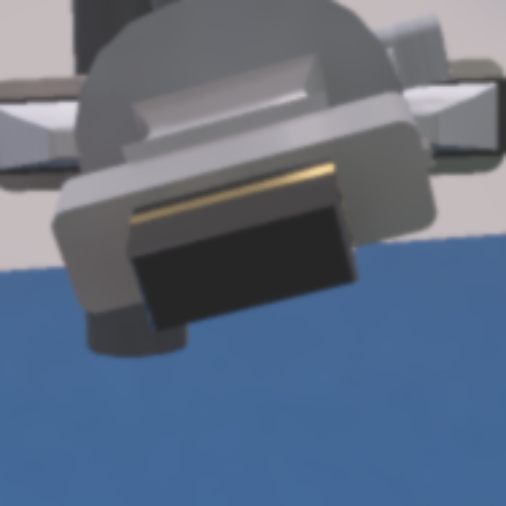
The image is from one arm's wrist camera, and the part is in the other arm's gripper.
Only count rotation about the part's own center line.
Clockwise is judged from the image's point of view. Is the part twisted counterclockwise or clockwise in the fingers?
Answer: counterclockwise
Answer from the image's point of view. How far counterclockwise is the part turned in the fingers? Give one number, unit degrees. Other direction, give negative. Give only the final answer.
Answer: 13
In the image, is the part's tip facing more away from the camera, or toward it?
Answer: toward
